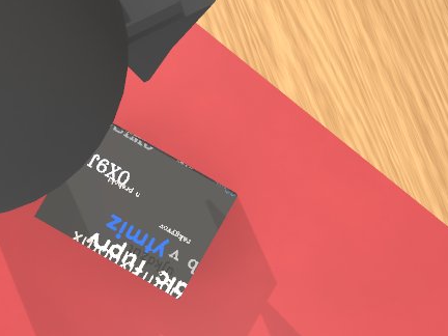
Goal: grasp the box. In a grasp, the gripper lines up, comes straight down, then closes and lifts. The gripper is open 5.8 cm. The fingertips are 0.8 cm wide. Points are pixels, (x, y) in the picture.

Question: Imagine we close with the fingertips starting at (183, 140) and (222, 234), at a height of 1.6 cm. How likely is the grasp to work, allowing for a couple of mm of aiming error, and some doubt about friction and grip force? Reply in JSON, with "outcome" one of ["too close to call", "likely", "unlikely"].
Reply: {"outcome": "unlikely"}
